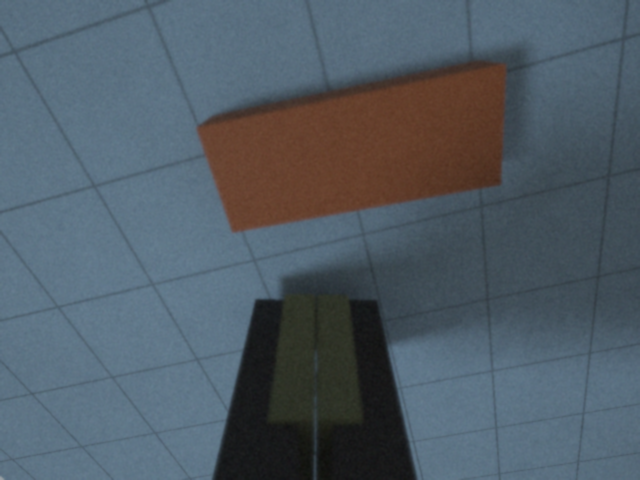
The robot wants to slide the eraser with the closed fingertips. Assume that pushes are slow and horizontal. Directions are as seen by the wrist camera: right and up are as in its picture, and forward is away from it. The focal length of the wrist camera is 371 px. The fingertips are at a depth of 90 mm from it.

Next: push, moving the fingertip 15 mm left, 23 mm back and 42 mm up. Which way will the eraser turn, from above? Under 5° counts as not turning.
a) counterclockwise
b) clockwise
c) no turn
b

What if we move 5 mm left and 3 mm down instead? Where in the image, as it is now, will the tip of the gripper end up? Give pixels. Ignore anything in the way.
[295, 345]

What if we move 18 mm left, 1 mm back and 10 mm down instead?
[239, 379]
